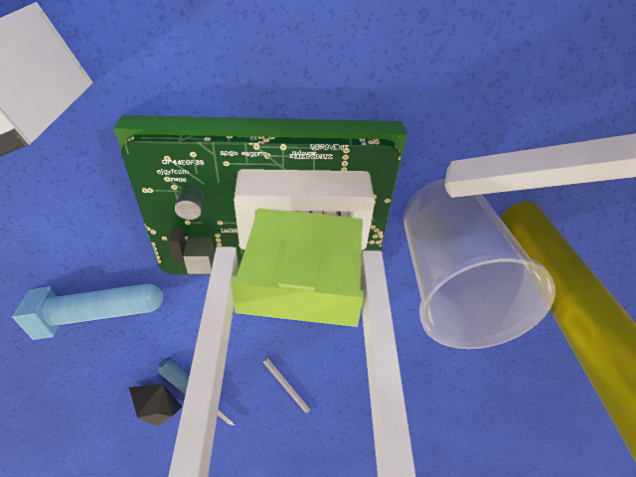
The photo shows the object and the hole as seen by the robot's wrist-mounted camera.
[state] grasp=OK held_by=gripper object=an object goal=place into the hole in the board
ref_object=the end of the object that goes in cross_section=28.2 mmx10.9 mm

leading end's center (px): (309, 227)
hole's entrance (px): (304, 224)
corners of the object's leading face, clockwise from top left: (258, 207), (362, 217), (358, 246), (259, 236)
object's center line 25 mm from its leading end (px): (297, 299)
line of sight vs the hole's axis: 45 degrees
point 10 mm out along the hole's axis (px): (304, 249)
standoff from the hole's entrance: 6.7 mm
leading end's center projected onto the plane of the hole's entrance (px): (308, 210)
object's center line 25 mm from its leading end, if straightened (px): (312, 301)

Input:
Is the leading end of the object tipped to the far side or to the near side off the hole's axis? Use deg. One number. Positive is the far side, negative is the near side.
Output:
2

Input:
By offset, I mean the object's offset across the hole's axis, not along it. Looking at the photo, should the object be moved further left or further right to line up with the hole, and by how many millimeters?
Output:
Further left, 1.5 mm

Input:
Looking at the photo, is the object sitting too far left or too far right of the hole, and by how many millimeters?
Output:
Too far right, 1.5 mm

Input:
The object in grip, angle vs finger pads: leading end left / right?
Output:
right

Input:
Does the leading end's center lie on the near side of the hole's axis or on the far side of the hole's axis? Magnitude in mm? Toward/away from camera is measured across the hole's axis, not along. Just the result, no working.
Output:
near side, 5.6 mm

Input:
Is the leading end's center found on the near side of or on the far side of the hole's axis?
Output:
near side
